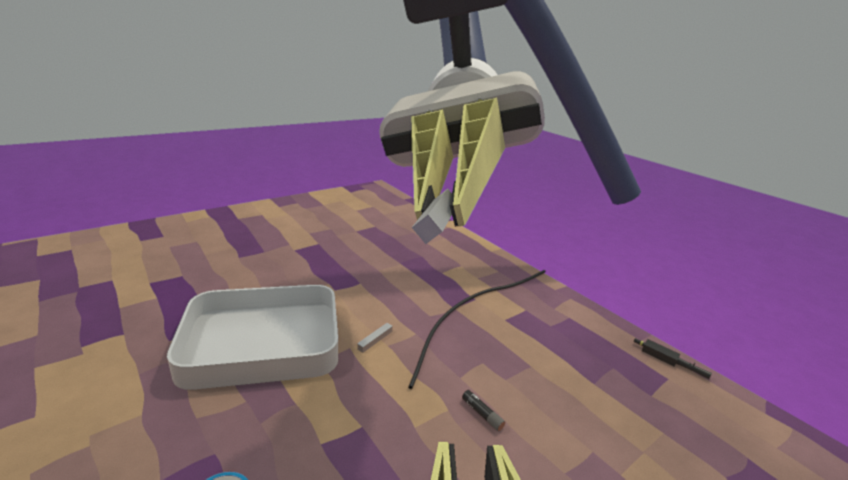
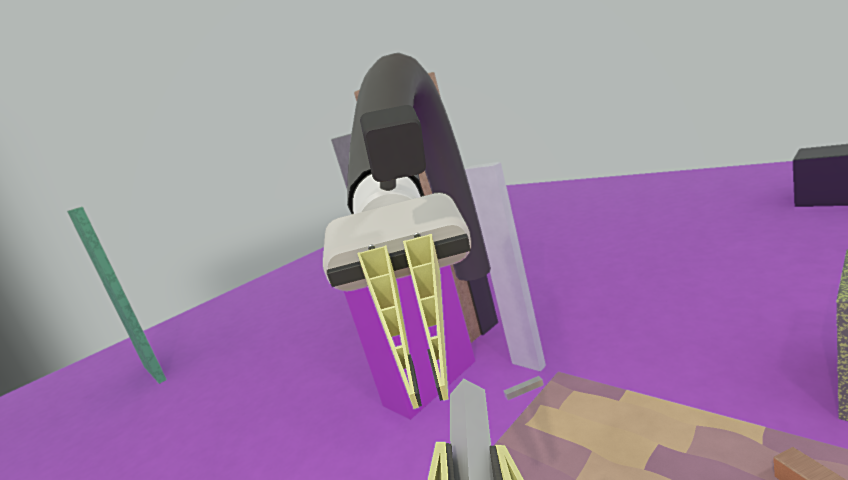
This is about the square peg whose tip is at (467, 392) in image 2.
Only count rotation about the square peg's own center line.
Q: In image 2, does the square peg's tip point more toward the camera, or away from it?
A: away
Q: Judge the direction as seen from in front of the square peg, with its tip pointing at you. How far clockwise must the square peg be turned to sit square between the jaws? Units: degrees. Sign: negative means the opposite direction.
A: 28.6
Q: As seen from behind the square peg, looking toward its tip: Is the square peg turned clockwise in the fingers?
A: yes
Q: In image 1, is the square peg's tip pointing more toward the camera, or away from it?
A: toward
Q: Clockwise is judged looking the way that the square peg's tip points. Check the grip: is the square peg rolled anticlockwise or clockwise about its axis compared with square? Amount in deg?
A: 28.6° clockwise
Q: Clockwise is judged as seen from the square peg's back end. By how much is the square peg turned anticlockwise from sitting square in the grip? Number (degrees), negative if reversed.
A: -28.6
